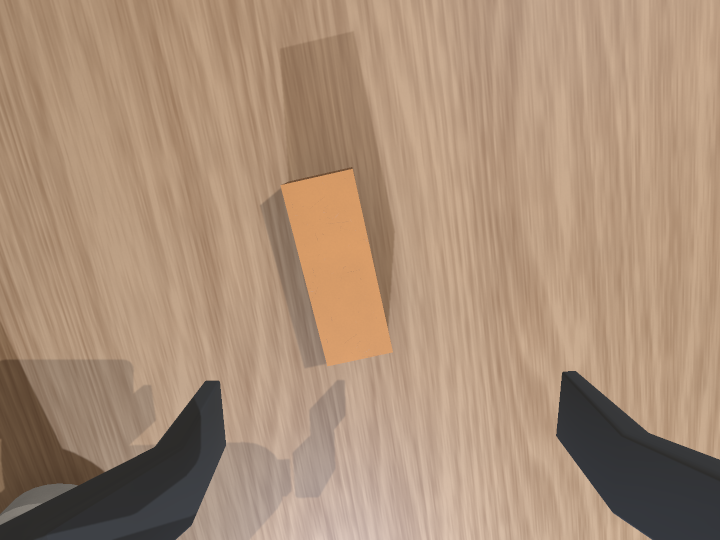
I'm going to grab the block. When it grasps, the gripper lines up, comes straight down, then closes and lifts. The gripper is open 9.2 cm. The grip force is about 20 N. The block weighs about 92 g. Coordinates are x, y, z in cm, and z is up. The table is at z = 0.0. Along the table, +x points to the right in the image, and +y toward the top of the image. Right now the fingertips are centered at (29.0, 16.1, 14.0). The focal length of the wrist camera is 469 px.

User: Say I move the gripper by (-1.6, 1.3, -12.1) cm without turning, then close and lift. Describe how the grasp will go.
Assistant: It's held firmly, and lifts cleanly.

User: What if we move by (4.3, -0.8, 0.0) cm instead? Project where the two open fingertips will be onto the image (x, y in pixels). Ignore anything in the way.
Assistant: (382, 438) and (708, 429)

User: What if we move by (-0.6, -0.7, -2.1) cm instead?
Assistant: (223, 399) and (510, 391)

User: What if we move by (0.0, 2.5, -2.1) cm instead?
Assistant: (235, 302) and (537, 295)

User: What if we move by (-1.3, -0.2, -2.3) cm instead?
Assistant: (201, 381) and (487, 374)
